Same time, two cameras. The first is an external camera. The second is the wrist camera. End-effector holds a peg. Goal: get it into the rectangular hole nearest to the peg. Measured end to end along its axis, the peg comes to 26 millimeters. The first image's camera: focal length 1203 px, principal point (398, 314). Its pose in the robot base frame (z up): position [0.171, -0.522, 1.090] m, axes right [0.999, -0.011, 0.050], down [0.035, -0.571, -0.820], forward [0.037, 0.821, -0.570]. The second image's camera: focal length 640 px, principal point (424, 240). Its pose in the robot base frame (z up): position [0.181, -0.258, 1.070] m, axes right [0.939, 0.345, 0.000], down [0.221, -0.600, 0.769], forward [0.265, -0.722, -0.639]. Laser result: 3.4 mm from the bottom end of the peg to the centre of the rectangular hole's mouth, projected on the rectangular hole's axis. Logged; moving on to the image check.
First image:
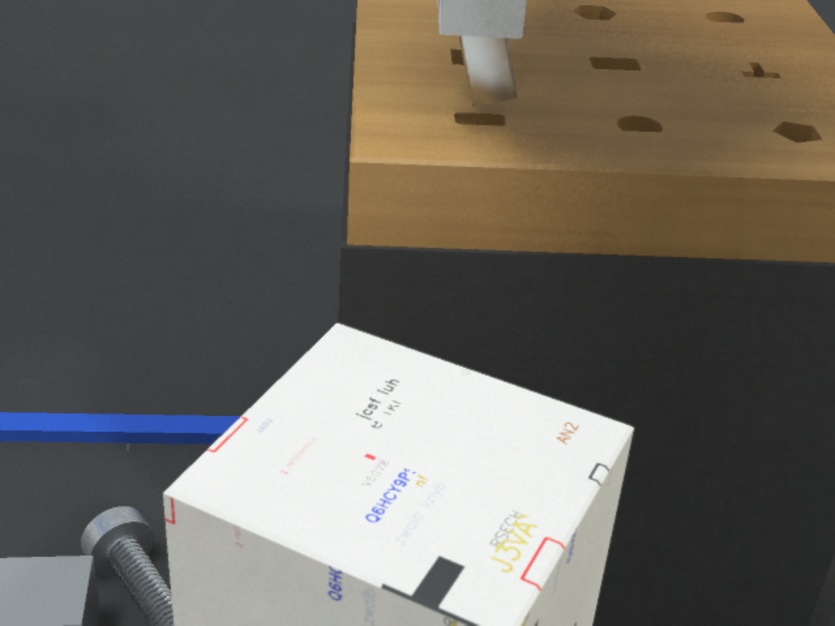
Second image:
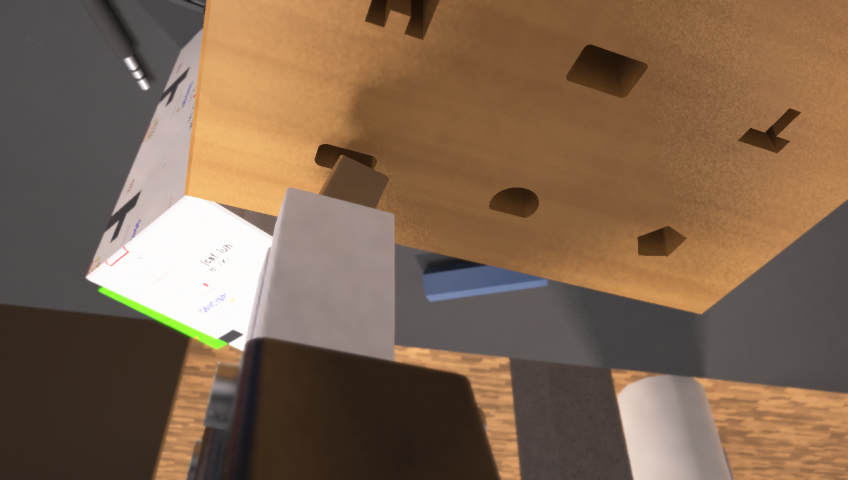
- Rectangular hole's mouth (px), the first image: (480, 119)
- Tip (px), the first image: (494, 98)
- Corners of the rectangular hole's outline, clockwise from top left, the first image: (453, 112), (504, 114), (507, 126), (455, 124)
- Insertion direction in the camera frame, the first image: [-0.05, 0.82, 0.57]
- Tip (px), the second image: (361, 173)
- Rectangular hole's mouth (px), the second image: (345, 160)
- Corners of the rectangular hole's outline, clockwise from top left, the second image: (319, 142), (379, 157), (370, 178), (312, 164)
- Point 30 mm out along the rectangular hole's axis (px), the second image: (326, 327)
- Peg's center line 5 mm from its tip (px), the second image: (350, 195)
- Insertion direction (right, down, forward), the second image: [0.00, -0.77, 0.64]
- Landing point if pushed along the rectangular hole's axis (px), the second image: (363, 157)
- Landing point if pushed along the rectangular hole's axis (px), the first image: (492, 115)

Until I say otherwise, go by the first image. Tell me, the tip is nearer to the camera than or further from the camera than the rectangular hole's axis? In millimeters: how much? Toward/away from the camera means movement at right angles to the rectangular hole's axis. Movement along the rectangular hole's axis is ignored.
1.8 mm further

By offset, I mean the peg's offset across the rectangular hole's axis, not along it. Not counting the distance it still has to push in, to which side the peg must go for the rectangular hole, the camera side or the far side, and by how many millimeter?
To the camera side, 1.8 mm.

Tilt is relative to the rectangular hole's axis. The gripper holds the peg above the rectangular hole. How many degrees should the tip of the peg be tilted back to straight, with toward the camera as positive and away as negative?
+3°

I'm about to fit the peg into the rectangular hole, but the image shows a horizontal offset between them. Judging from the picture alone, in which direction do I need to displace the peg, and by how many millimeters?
Left, 2.1 mm.

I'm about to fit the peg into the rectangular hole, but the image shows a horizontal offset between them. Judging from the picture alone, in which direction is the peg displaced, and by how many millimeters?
Right, 2.1 mm.

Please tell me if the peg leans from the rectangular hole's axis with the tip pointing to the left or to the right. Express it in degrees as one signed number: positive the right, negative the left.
15

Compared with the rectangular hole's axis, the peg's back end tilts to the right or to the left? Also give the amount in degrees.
15° left
